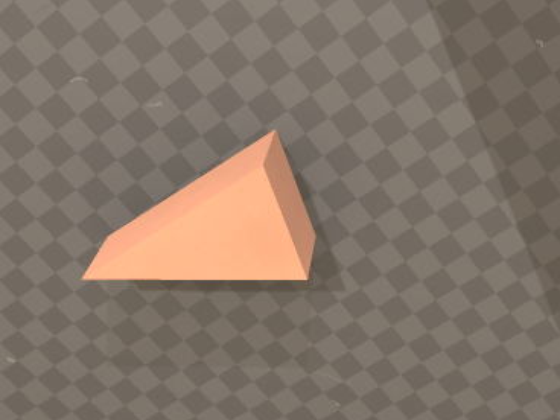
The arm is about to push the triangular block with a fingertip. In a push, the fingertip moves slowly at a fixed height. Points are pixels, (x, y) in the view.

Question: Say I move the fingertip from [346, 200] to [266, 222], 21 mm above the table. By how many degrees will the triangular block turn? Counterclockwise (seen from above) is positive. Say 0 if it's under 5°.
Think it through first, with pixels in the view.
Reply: In the view, it goes mostly left.
The center of mass is at [224, 221]. Projected to the push's height, it's at [219, 233].
The push's line passes through the center of mass.
Pushing left, through the center of mass, slides it with almost no turn.
Answer: 0
